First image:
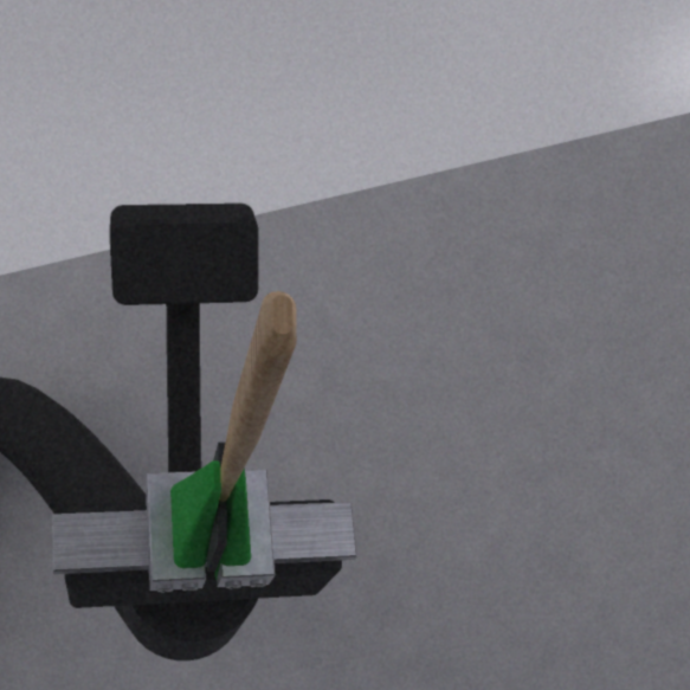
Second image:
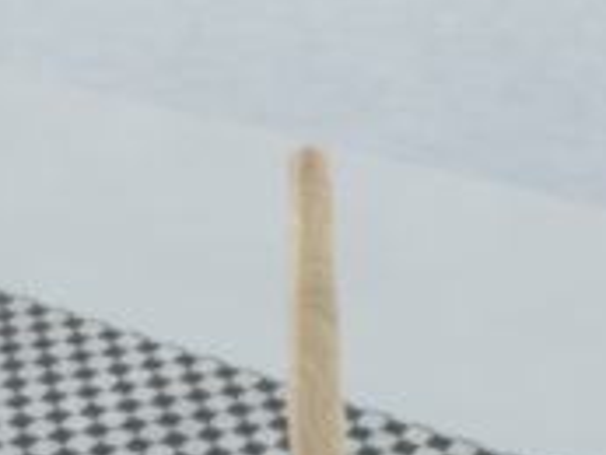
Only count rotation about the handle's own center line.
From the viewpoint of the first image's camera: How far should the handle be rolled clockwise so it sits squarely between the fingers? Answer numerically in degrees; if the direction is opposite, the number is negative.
-4
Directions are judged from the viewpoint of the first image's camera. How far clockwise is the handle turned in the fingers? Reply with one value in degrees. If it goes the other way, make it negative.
+4
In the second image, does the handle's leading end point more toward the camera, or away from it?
Away
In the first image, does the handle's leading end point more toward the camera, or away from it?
Toward
